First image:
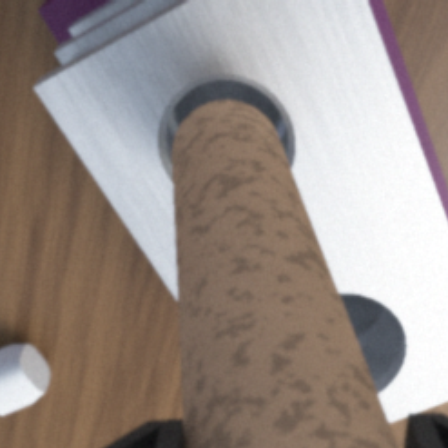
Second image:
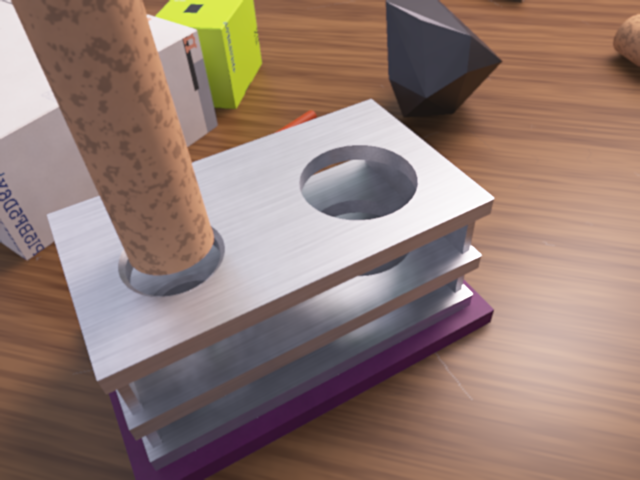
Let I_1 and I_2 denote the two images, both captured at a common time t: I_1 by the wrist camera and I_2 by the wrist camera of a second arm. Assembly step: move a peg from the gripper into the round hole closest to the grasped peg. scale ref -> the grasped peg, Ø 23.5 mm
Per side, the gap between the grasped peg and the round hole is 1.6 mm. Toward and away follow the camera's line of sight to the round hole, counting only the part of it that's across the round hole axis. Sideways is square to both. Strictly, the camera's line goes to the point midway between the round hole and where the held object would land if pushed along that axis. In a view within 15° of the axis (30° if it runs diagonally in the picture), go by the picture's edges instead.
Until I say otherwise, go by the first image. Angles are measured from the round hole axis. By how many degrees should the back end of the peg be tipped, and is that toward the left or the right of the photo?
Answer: 4°, toward the left.

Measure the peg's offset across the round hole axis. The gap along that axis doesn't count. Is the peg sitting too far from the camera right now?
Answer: Yes

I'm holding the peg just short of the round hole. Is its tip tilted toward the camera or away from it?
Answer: Away from the camera.

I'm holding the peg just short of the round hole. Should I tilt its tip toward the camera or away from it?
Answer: Toward the camera.

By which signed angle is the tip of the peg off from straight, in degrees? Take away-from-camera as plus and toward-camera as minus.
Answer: +3°
